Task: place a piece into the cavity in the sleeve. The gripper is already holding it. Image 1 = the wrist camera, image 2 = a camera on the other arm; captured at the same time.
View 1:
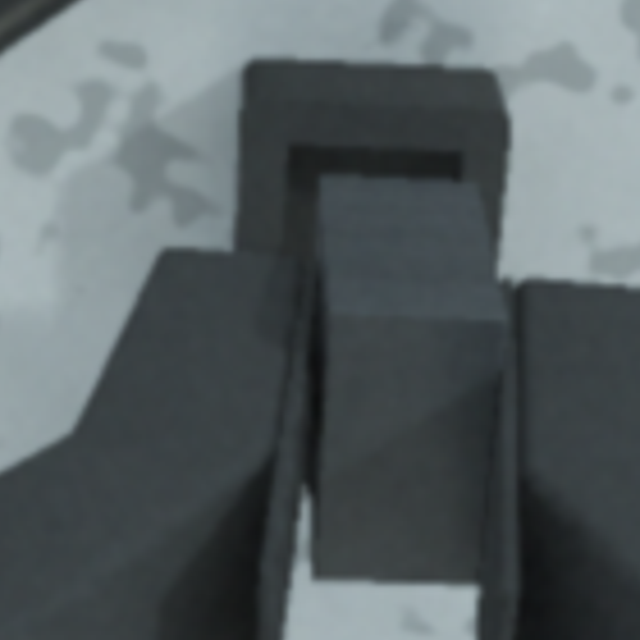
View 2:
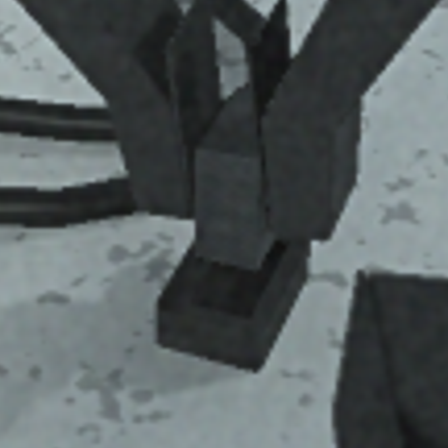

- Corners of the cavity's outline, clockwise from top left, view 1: (287, 143), (464, 151), (440, 407), (273, 402)
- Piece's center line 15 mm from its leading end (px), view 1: (401, 411)
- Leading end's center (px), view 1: (389, 304)
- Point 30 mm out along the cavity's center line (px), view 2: (240, 116)
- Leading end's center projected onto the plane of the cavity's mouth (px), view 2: (244, 265)
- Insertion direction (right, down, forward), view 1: [-0.10, -0.45, 0.89]
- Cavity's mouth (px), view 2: (235, 271)
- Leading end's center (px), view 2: (245, 231)

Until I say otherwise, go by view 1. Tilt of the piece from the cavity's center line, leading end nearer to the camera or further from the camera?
Further

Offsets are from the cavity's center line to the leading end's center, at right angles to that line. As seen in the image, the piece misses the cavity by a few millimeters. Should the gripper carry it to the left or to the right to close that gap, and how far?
To the left, 1.2 mm

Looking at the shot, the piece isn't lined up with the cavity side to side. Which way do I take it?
Left
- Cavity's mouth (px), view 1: (366, 279)
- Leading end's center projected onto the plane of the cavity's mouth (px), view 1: (381, 257)
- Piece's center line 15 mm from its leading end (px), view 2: (247, 152)

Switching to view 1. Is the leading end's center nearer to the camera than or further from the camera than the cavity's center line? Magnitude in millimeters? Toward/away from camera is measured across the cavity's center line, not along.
1.5 mm nearer

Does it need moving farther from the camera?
Yes.
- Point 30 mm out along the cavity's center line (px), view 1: (399, 512)
